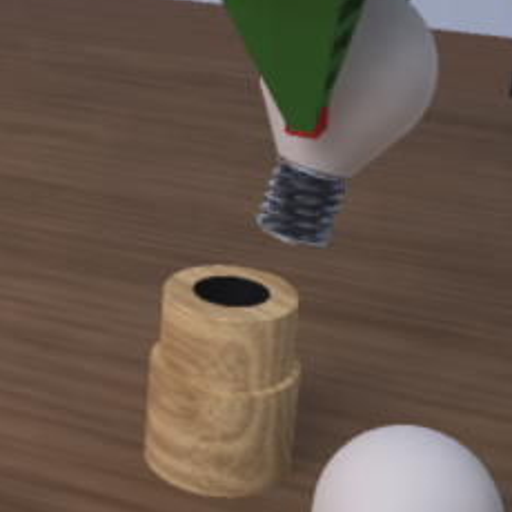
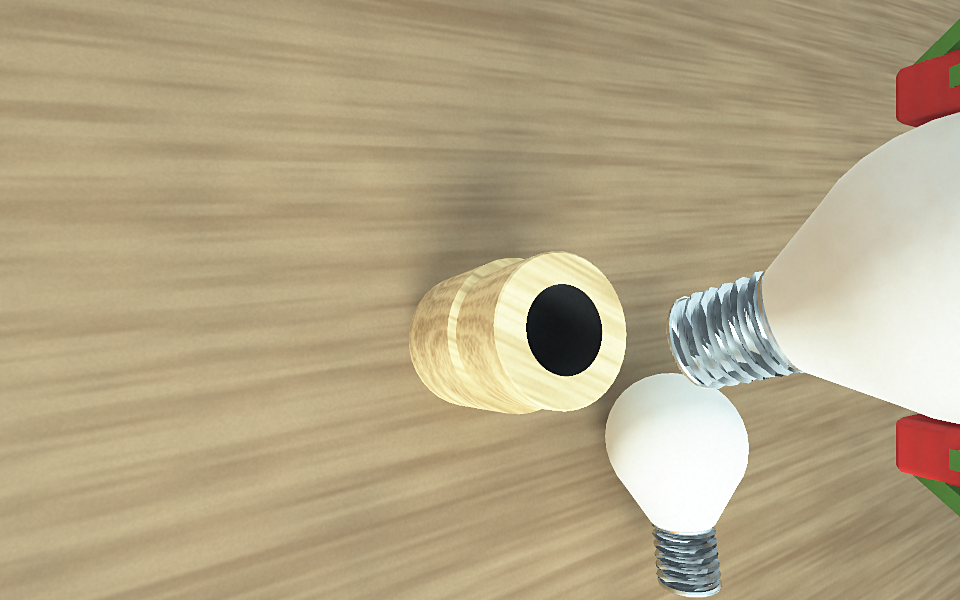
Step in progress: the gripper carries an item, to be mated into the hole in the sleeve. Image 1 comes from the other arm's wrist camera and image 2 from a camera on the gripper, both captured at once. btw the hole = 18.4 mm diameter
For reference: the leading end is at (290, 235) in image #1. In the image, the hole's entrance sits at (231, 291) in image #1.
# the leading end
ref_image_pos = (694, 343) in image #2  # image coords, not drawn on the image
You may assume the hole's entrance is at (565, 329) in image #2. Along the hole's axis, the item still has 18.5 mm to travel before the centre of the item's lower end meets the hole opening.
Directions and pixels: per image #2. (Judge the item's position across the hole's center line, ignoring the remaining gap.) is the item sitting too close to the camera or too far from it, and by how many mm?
too far from the camera, 14.1 mm

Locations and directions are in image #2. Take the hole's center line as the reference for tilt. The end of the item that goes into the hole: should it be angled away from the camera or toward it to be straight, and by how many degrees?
Away from the camera, 10°

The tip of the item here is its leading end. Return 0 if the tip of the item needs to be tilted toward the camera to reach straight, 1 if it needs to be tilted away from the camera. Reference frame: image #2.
1

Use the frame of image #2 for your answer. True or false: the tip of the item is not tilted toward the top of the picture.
True

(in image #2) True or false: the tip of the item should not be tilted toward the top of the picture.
False

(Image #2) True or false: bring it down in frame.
False
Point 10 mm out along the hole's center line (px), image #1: (234, 251)
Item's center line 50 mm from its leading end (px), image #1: (364, 17)
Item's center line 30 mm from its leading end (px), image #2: (895, 291)
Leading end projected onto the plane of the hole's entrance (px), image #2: (622, 346)
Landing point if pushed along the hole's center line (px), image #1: (282, 311)

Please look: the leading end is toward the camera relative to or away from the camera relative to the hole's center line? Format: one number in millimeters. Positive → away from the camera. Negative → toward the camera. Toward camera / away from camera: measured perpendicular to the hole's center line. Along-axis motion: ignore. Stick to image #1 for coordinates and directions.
-8.3

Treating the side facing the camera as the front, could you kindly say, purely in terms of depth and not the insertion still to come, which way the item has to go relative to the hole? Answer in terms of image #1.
Toward the back

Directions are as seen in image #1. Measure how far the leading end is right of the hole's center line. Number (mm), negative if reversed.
12.2

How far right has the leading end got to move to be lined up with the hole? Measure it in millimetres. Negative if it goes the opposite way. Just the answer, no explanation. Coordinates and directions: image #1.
-12.2
